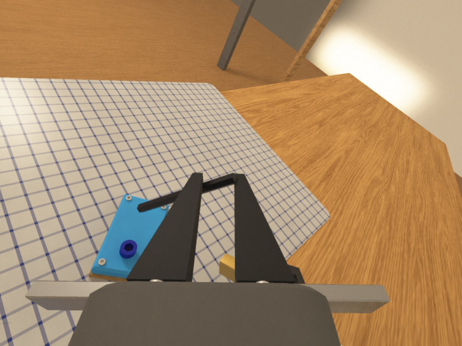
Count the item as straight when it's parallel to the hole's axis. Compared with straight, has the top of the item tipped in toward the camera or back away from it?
It has tipped 8 degrees in toward the camera.
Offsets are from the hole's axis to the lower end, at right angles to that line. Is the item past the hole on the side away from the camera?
Yes
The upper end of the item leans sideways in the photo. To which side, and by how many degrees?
Right, 34°
